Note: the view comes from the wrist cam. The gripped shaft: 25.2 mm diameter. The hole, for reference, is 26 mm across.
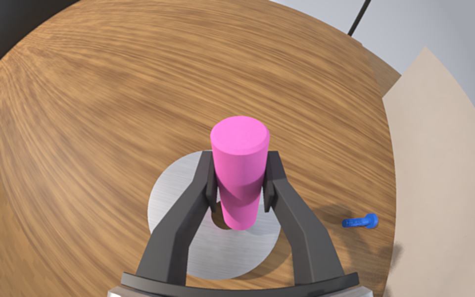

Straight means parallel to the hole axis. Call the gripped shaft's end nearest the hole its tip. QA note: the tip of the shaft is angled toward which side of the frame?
Right
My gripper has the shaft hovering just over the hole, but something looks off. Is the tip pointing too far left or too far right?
Too far right.
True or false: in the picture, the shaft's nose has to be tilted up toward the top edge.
True
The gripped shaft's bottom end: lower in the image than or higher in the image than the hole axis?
Lower
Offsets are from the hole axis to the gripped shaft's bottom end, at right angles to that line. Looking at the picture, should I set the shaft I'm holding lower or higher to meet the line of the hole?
higher
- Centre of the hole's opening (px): [226, 214]
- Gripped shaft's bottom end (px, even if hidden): [240, 216]
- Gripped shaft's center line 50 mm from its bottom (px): [240, 178]
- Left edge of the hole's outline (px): [210, 213]
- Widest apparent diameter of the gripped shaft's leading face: 29 px
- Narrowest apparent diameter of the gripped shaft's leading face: 25 px
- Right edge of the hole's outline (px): [242, 214]
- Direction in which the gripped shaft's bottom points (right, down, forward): [0.00, 0.73, 0.69]
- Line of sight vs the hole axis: 10°
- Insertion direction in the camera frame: [-0.17, 0.49, 0.85]
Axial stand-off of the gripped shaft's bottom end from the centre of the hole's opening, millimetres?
Unclear when looking along the axis: about 9 to 25 mm. A look from the side would help.
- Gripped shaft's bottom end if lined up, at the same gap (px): [228, 212]
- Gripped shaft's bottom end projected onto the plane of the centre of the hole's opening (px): [237, 217]
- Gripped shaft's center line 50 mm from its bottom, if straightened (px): [256, 202]
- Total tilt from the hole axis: 19°
